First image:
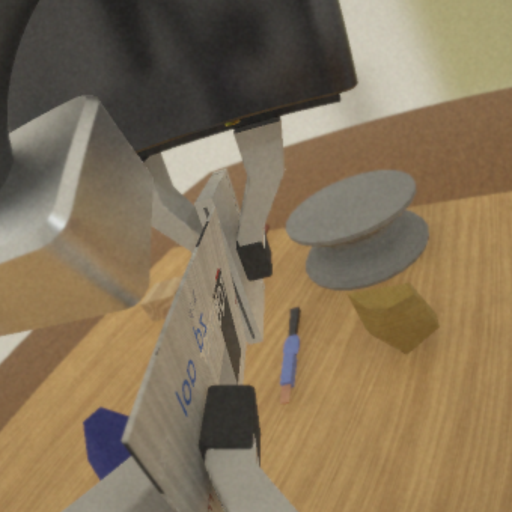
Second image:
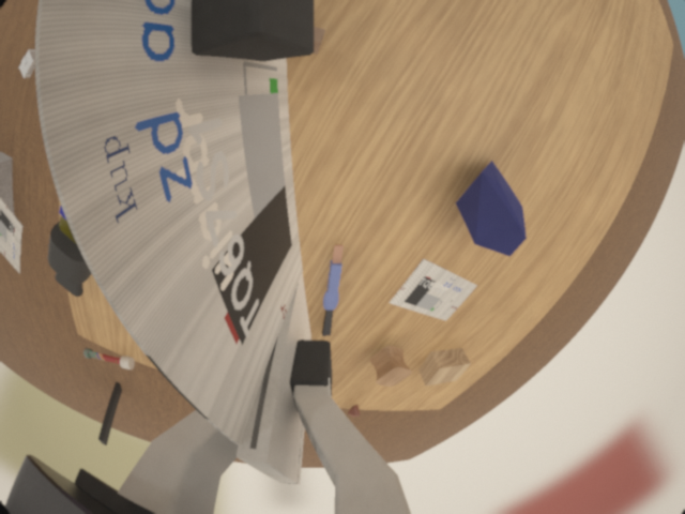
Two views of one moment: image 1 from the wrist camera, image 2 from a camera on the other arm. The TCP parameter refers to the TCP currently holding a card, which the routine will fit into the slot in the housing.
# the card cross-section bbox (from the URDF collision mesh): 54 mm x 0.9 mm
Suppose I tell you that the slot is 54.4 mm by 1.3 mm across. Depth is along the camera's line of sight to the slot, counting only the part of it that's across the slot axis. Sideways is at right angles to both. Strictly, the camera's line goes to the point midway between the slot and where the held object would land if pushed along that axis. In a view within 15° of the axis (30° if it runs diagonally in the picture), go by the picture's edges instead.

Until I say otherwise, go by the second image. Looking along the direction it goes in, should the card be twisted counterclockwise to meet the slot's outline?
Yes.
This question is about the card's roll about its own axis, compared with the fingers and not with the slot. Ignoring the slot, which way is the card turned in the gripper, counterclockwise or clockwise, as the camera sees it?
It's turned counterclockwise in the gripper.
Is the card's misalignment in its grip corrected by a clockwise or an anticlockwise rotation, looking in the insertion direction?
Clockwise
